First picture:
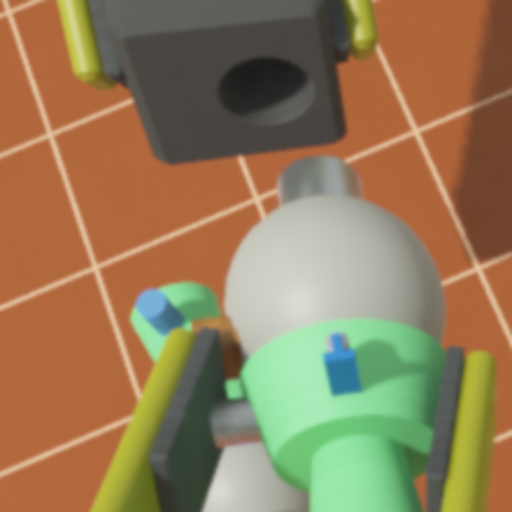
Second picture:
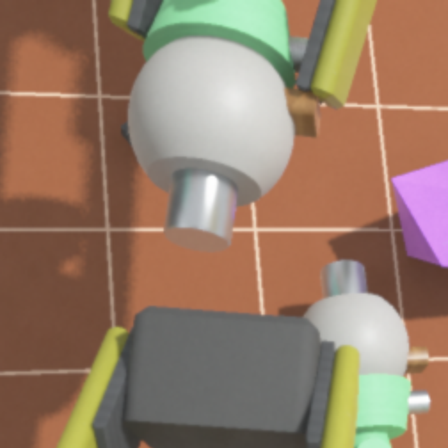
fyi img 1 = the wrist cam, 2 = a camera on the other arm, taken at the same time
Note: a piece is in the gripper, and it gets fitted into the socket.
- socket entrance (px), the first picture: (266, 92)
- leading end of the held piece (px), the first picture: (319, 182)
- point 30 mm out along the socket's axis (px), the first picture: (295, 256)
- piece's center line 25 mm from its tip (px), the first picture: (339, 324)
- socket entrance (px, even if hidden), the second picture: (216, 335)
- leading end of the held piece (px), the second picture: (197, 240)
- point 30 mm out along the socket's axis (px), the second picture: (232, 179)
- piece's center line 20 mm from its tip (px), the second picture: (211, 137)
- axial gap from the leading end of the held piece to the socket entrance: 17.8 mm
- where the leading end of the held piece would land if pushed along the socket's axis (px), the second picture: (186, 333)
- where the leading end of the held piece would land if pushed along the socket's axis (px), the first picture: (301, 87)

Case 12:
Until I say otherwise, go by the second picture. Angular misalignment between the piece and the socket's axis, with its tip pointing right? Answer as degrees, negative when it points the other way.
-1

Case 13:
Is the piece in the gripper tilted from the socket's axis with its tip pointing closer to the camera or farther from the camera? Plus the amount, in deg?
2° farther

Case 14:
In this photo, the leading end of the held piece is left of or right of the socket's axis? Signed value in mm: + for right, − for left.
-5.1

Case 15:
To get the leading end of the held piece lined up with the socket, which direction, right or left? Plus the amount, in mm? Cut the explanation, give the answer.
5.1 mm right
